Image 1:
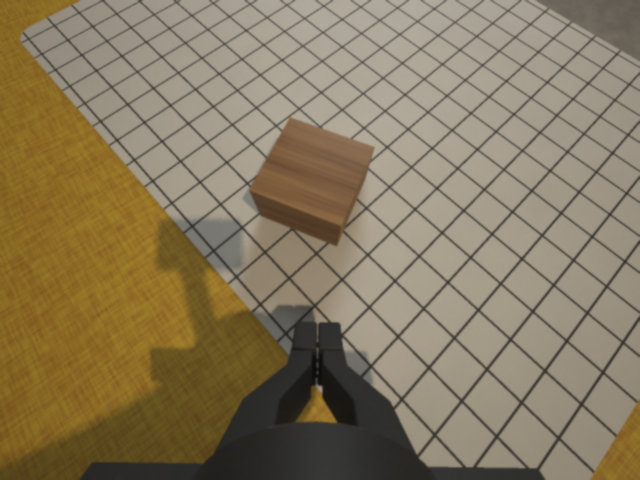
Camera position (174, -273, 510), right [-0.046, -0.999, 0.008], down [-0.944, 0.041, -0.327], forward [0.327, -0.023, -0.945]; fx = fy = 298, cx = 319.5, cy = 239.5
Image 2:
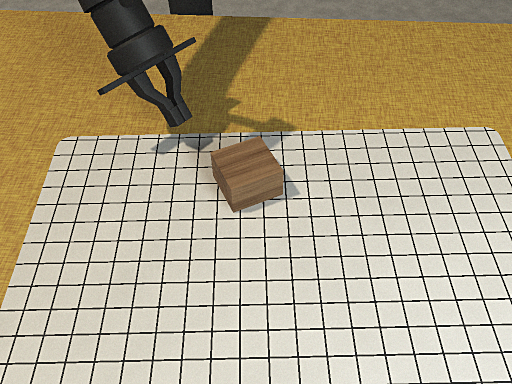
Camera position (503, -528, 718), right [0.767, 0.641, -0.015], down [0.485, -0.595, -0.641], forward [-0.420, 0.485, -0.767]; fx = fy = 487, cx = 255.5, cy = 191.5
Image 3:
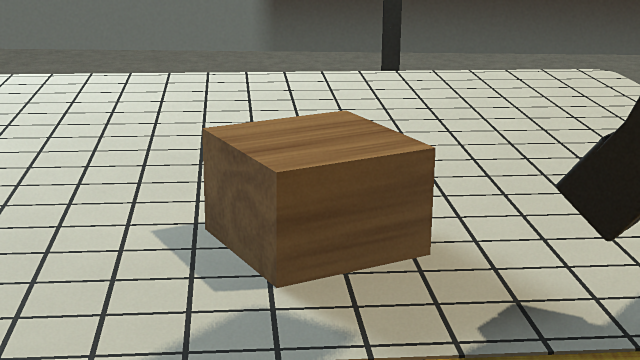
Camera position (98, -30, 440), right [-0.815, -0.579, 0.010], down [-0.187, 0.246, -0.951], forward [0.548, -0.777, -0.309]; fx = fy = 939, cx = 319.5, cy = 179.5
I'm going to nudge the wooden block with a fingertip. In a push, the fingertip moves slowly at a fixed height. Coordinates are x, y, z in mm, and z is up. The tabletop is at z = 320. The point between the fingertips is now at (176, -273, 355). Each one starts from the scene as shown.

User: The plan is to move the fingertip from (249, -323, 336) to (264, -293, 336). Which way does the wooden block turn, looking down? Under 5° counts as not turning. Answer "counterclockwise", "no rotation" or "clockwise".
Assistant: no rotation

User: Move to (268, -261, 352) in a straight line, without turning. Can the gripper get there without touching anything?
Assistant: No.

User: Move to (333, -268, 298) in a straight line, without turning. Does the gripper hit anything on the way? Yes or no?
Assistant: Yes

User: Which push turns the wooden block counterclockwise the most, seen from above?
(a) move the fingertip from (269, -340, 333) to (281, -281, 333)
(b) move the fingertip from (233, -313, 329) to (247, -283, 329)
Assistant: (a)

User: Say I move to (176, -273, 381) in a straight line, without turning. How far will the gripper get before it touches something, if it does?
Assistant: All the way
